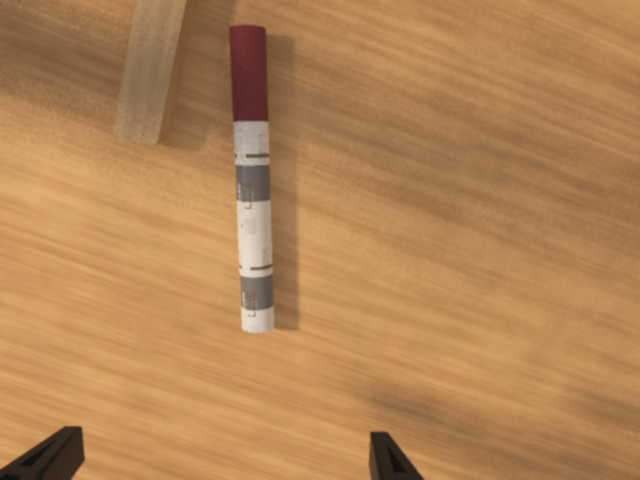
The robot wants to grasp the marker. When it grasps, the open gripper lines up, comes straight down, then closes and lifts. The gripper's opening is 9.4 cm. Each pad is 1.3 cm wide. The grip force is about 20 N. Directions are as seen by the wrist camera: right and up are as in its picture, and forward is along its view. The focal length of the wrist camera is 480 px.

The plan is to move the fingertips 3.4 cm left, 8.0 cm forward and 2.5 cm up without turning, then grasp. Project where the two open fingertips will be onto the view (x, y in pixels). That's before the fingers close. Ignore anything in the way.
[95, 324] and [285, 327]

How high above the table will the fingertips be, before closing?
1.0 cm

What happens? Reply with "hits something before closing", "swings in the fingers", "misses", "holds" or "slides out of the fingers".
slides out of the fingers
